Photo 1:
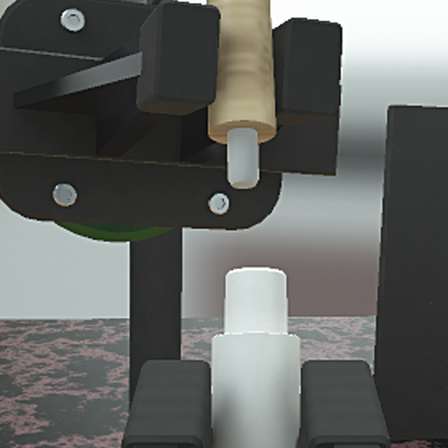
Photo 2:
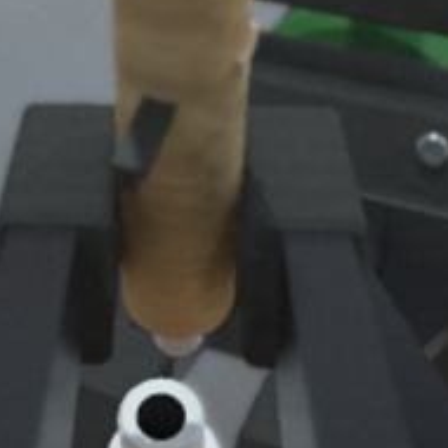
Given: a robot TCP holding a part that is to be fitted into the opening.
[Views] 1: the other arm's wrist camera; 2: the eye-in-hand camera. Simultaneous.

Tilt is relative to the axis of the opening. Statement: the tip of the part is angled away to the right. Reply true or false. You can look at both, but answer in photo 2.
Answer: false

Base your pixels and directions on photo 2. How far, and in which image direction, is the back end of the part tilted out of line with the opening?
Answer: 2° to the right

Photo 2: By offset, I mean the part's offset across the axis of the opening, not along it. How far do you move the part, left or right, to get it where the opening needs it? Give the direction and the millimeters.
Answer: 1.8 mm left

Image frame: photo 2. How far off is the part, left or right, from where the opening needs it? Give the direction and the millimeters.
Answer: 1.8 mm right
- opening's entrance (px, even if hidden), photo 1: (256, 273)
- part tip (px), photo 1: (243, 185)
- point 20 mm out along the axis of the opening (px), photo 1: (256, 120)
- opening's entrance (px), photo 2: (160, 416)
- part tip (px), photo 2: (177, 339)
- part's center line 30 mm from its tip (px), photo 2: (180, 77)
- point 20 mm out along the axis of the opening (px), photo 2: (151, 277)
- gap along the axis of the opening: 11.0 mm
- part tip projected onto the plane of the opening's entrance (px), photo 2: (181, 411)
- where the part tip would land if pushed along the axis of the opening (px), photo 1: (243, 271)

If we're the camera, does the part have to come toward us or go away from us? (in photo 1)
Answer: away from us

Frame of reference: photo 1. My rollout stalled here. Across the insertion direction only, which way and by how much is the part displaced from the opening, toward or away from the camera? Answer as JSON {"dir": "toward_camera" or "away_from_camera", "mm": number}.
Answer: {"dir": "toward_camera", "mm": 0.9}

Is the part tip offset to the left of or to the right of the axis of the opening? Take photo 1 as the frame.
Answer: left

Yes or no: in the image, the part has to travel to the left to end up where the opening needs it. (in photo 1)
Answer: No
